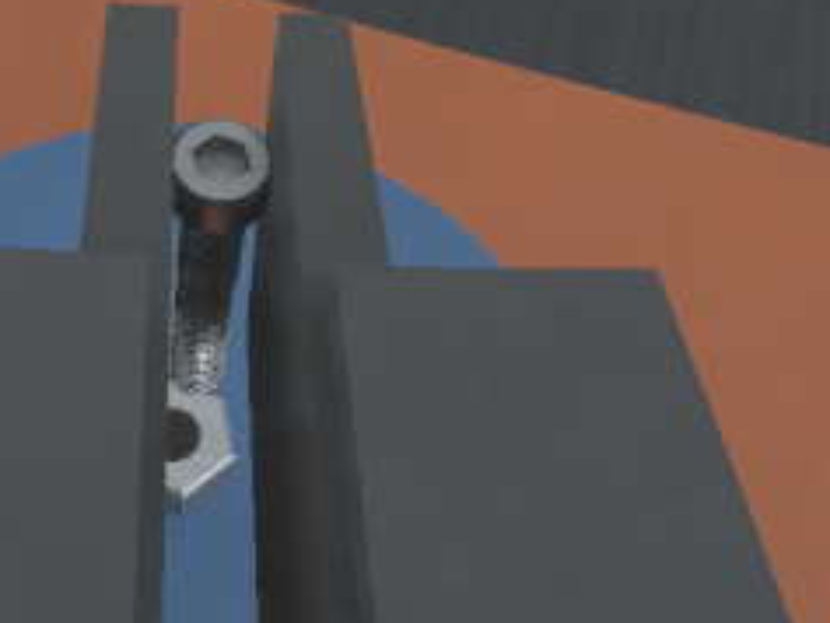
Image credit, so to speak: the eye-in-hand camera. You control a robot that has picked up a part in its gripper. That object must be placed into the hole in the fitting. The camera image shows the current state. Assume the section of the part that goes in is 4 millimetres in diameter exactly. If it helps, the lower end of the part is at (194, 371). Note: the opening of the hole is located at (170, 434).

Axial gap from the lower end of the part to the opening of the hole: 22.6 mm
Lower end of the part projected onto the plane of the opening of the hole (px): (191, 483)
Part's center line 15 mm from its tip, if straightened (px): (197, 271)

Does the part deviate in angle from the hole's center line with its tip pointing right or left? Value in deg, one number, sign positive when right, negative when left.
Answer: -2

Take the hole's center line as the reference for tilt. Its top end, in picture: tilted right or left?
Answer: right

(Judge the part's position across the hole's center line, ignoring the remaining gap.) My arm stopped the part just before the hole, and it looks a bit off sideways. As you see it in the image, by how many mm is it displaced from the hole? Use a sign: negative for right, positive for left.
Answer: -1.8 mm

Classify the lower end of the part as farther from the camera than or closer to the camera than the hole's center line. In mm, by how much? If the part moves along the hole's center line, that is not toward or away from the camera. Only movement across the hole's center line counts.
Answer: 4.6 mm closer

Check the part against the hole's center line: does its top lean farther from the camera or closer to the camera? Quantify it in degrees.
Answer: 0°
